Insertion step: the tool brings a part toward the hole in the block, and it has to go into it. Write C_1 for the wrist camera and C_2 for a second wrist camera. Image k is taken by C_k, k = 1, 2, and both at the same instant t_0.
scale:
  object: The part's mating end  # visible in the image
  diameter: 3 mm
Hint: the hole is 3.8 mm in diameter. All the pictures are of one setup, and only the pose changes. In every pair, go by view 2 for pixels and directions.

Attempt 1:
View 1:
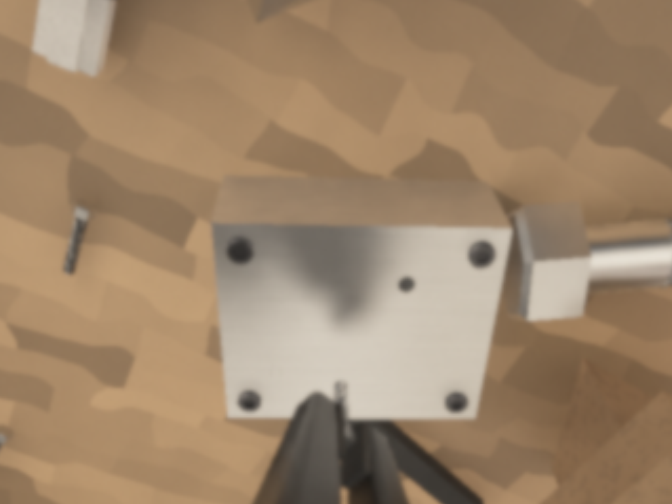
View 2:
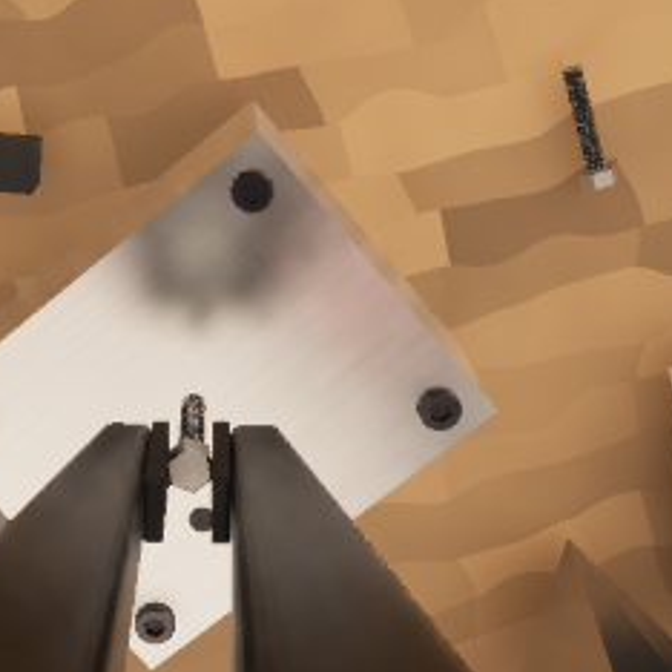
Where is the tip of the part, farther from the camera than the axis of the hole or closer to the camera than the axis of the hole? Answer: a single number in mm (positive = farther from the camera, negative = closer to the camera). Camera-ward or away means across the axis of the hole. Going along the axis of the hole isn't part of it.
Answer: -22.2

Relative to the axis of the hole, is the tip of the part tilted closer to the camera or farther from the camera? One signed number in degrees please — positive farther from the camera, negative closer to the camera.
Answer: 2

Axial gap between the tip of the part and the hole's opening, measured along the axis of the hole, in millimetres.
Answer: 12.4 mm

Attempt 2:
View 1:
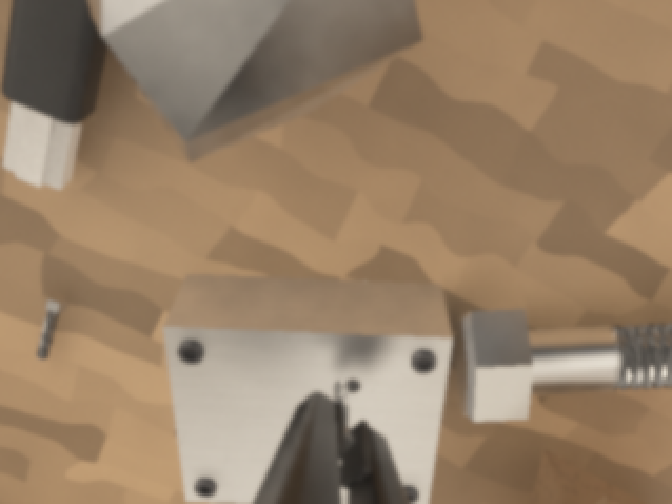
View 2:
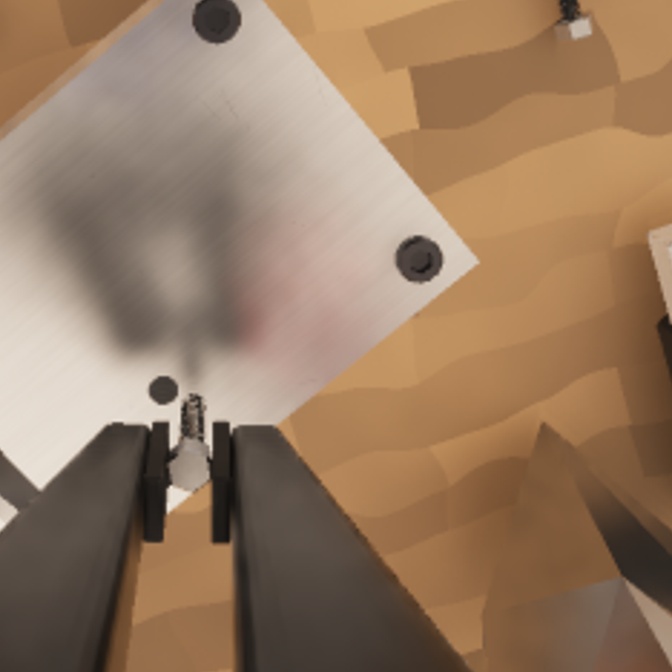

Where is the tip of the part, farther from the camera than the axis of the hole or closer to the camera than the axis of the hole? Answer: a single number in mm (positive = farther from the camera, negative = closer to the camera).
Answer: 0.5

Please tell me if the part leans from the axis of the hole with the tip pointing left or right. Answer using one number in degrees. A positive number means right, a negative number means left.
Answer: 4

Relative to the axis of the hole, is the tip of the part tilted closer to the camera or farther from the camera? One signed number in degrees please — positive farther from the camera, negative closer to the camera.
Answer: 3

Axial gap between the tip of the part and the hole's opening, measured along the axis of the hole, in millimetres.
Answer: 3.6 mm
